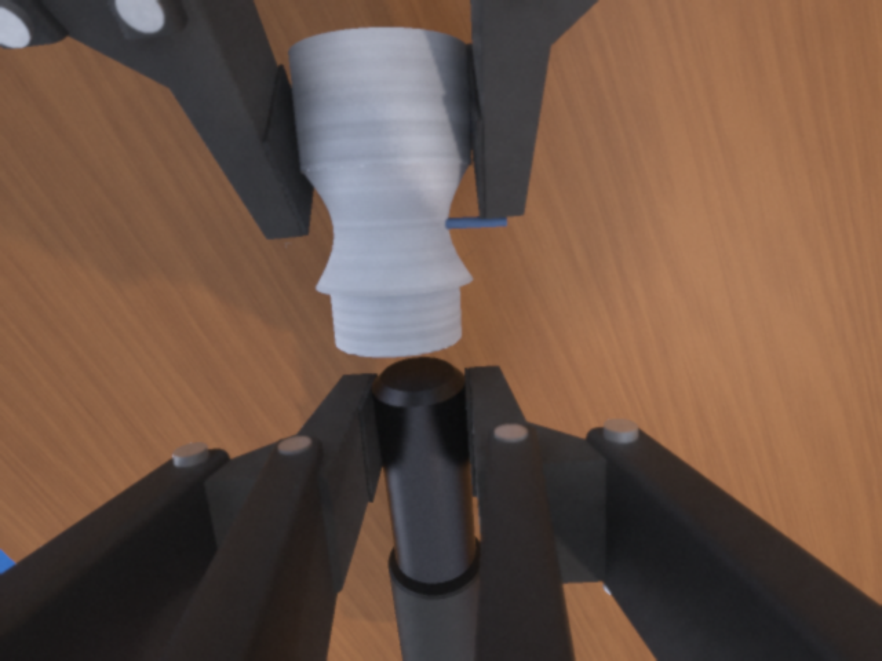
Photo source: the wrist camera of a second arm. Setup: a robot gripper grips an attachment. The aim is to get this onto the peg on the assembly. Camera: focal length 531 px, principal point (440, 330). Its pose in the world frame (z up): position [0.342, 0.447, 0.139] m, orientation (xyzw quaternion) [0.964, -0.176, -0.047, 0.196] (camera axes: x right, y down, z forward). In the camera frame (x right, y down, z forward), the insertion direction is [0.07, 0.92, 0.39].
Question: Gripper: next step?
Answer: Swing the attachment's tail end 2° left and 9° towards the camera, pivoting on its leading end. Shift the attachment 2.8 mm right and 2.1 mm away from the camera. Then guide it straight on.
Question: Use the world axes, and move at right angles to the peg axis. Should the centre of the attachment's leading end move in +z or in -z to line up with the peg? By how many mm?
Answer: 2.4 mm -z
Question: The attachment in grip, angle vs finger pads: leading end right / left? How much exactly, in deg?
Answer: 3° left
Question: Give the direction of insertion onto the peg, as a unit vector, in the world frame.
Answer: [-0.29, -0.96, 0.00]
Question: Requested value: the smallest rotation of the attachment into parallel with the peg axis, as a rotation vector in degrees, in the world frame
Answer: [8, -3, 1]
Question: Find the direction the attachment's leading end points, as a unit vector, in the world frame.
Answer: [-0.31, -0.94, 0.15]
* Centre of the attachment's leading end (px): (399, 339)
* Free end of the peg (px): (417, 373)
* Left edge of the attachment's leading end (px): (336, 343)
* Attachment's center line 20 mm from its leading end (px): (391, 230)
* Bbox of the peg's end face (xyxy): [380, 356, 454, 391]
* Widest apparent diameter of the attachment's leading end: 125 px
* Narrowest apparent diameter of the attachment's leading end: 33 px
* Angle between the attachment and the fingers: 44°
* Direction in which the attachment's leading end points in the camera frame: [0.05, 0.97, 0.25]
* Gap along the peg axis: 8.7 mm
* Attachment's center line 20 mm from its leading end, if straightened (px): (387, 233)
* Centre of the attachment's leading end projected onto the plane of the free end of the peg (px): (403, 379)
